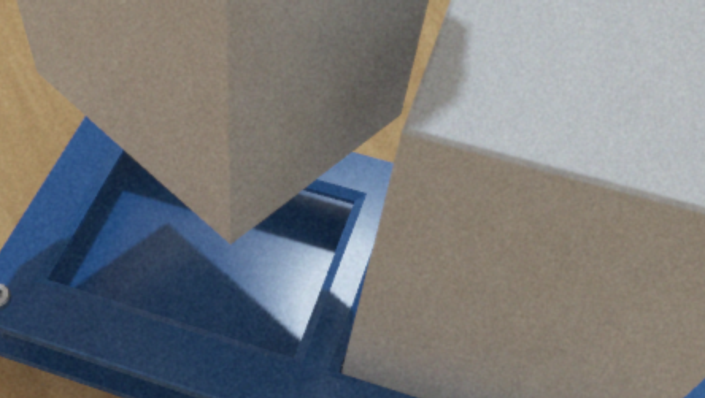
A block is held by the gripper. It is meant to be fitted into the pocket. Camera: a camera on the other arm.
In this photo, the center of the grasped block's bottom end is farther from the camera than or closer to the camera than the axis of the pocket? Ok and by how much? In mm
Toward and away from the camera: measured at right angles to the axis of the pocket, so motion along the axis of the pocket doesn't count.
farther, 7.2 mm
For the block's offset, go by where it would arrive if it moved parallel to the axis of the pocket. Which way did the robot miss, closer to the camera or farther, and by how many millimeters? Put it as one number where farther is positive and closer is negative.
+7.2 mm
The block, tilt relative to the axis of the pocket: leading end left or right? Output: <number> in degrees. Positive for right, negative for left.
0.5
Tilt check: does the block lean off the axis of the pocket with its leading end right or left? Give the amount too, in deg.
right, 0.5°
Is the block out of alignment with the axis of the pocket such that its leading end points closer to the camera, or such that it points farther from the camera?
farther
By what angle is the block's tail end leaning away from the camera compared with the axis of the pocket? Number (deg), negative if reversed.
-2.0
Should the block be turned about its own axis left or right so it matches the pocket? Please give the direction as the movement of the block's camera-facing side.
right
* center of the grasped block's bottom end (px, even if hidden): [216, 95]
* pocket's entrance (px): [205, 235]
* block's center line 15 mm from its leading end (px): [213, 25]
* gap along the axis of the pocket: 30.3 mm
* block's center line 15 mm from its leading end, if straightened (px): [214, 23]
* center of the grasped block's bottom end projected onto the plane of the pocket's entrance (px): [218, 207]
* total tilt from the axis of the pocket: 2.0°
